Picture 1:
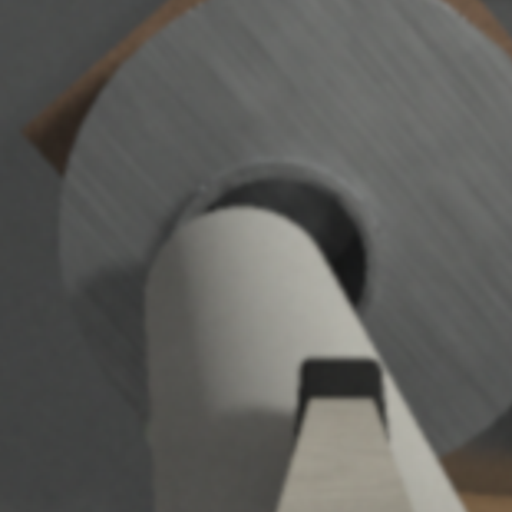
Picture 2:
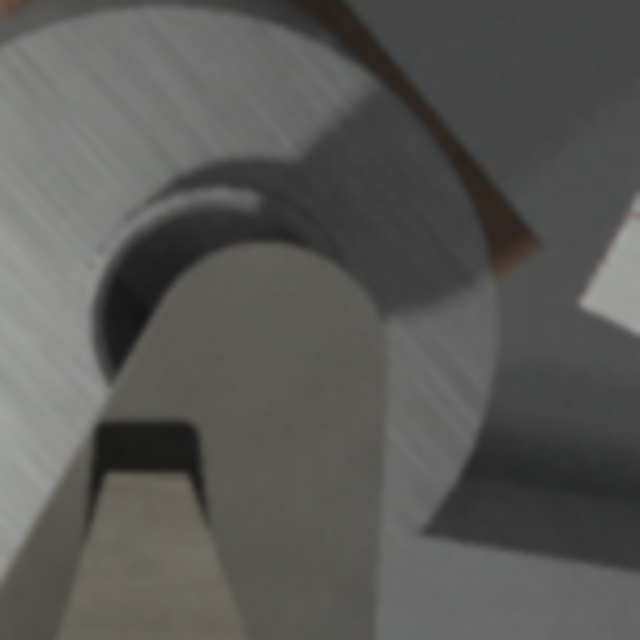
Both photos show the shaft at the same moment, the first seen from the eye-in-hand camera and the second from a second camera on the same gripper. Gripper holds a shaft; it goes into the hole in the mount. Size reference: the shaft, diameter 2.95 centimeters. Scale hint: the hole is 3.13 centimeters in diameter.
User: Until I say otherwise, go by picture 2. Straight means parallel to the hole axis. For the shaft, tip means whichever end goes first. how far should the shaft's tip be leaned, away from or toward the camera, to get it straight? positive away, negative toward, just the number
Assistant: -2.7°
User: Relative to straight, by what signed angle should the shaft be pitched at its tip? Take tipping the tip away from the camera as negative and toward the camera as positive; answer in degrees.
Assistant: +2.7°
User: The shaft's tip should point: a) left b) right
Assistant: a
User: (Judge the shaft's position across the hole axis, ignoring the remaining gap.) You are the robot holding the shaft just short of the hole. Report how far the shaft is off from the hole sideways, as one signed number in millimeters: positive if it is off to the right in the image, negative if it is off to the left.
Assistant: +5.2 mm
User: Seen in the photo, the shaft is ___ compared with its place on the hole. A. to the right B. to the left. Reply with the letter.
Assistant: A
